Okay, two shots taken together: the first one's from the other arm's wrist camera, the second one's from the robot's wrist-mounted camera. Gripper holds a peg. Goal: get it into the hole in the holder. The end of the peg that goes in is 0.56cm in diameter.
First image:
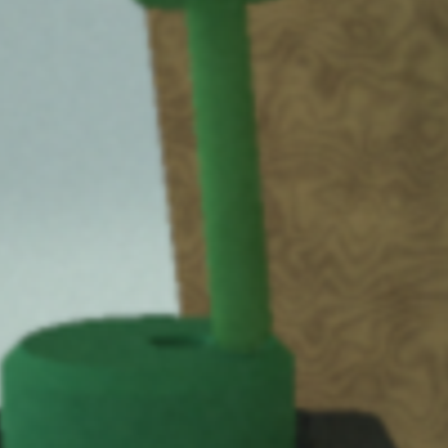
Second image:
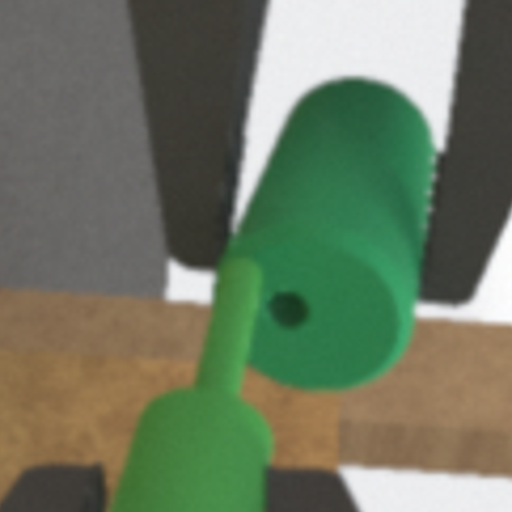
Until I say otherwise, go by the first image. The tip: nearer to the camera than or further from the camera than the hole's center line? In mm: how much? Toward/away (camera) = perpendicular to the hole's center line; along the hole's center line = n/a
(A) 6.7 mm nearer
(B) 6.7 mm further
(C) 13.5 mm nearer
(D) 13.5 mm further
A
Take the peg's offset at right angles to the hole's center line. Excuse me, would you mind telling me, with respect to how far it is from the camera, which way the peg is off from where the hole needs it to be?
Too near the camera
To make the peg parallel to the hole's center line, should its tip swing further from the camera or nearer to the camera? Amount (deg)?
further, 3°
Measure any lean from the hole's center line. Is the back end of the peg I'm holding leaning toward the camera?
No.
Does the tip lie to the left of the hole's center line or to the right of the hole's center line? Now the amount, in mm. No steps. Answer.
right, 6.2 mm
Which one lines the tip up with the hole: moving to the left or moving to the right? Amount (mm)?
left, 6.2 mm
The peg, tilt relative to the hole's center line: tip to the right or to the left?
right
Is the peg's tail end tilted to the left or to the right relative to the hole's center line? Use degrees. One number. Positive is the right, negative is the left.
-5
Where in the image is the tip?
[245, 353]
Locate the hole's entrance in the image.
[180, 340]
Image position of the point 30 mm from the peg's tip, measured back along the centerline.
[218, 28]
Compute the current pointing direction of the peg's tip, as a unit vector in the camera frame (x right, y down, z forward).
[0.08, 1.00, 0.05]
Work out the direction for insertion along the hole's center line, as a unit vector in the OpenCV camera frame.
[0.00, 0.99, 0.10]
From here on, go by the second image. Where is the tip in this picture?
[244, 266]
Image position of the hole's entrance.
[286, 310]
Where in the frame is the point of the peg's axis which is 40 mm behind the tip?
[194, 483]
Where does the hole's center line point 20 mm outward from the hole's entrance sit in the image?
[258, 401]
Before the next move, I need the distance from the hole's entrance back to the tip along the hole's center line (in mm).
0.2 mm
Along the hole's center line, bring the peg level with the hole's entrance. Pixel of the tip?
[245, 265]
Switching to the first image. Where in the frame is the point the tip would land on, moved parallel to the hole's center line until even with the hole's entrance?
[245, 355]
